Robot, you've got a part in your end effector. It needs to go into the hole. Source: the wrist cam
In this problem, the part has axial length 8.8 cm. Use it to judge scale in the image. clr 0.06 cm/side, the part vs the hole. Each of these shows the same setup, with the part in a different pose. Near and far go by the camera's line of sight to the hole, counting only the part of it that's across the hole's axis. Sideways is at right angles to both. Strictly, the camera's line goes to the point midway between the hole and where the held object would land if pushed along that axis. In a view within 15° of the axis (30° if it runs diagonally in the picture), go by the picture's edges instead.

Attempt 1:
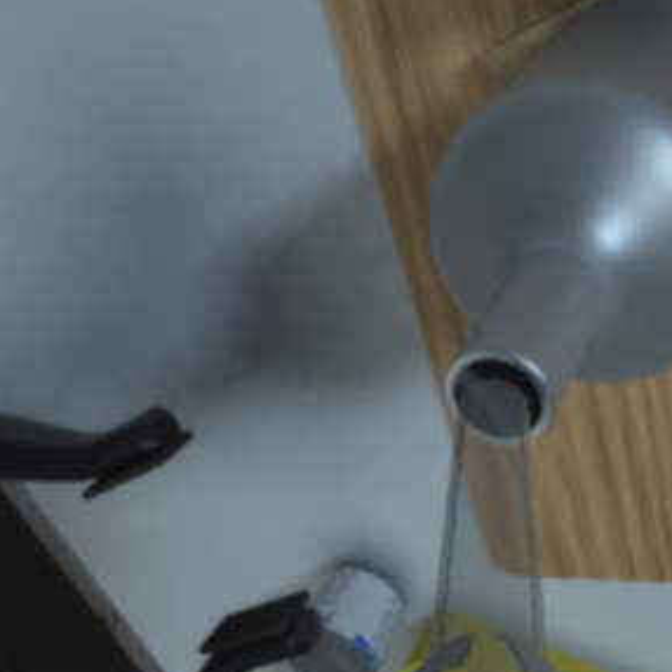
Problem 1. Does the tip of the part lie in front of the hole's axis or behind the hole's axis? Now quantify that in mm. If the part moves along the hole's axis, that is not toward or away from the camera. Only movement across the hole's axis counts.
0 mm

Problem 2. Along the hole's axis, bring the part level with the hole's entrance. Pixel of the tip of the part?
[496, 402]

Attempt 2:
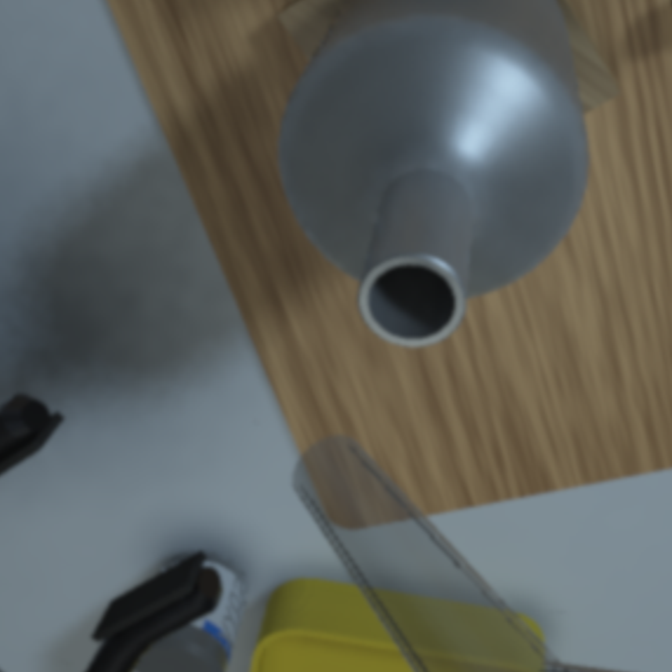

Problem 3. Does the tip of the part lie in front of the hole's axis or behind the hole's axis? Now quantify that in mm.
9 mm behind

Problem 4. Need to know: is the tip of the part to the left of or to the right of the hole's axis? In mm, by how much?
7 mm left

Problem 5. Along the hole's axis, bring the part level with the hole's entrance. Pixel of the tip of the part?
[357, 342]

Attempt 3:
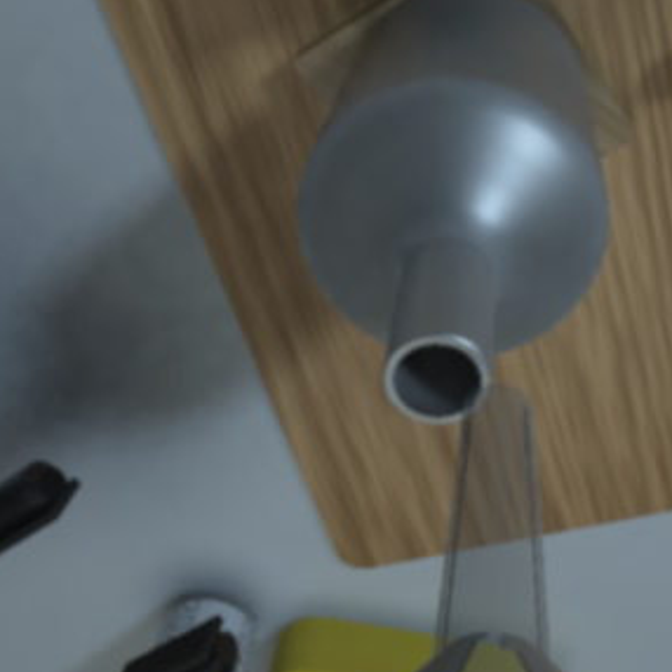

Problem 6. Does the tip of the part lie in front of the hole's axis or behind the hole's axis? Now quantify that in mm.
3 mm in front

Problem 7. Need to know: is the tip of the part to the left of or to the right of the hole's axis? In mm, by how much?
9 mm right

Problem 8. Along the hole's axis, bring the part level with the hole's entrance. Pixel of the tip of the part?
[498, 369]
